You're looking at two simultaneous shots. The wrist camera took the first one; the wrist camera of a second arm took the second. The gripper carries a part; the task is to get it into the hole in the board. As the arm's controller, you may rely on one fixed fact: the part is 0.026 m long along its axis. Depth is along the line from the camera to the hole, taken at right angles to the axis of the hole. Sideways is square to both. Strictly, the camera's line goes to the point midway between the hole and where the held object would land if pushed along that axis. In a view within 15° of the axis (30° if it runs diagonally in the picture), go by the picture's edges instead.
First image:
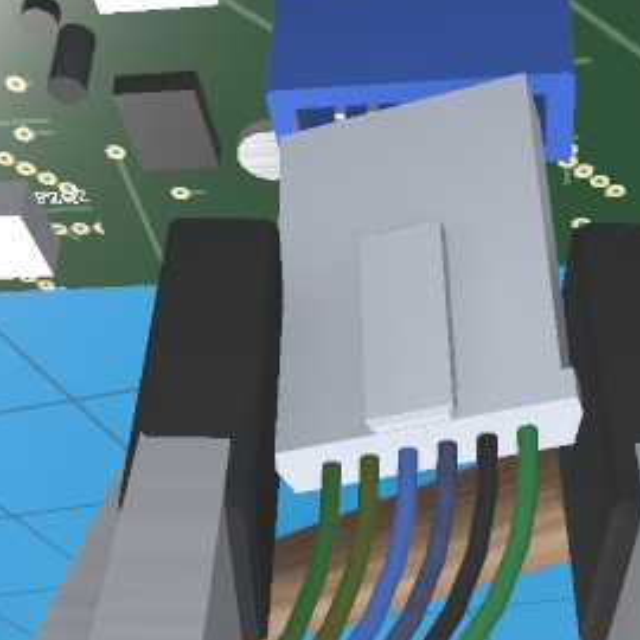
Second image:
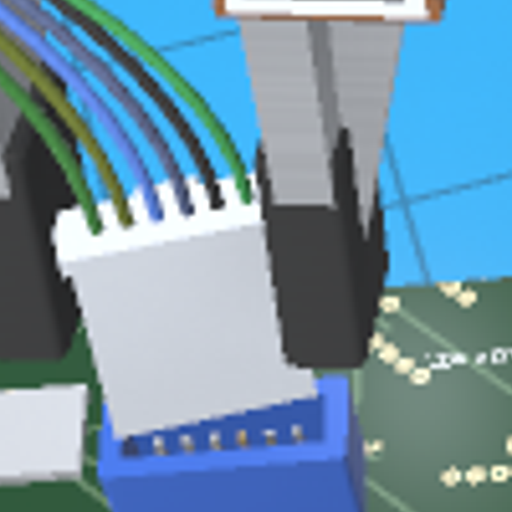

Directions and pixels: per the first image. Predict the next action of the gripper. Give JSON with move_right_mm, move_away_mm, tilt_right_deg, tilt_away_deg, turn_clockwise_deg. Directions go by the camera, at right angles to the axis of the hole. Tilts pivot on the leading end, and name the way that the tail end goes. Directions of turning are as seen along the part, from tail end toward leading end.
{"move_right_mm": 1.0, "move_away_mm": 2.0, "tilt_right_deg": -3, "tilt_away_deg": 0, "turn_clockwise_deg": 12}
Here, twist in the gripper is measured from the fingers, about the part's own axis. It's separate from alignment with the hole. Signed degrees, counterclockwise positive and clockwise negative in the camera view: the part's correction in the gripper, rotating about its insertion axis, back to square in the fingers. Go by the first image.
-19°
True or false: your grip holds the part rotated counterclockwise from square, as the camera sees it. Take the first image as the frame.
True
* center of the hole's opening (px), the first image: [422, 126]
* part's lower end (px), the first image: [409, 125]
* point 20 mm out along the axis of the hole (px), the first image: [419, 354]
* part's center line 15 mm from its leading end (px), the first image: [418, 295]
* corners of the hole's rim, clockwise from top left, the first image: [295, 109], [547, 93], [546, 144], [306, 157]
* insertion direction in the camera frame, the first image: [0.03, -0.87, 0.49]
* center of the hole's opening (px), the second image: [224, 426]
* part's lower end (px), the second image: [213, 397]
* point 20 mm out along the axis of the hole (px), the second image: [181, 294]
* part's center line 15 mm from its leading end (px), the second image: [190, 297]
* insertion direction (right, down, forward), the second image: [-0.01, 0.62, 0.78]
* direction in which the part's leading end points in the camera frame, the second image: [-0.07, 0.63, 0.77]
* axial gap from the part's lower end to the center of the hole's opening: 2 mm
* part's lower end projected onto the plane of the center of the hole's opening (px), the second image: [216, 408]
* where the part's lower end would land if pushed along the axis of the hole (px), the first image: [409, 107]
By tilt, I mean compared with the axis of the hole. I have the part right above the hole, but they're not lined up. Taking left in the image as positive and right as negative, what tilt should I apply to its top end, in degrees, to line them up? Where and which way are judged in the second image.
3°
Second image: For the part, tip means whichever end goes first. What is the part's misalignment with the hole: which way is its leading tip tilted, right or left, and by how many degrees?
Left, 3 degrees
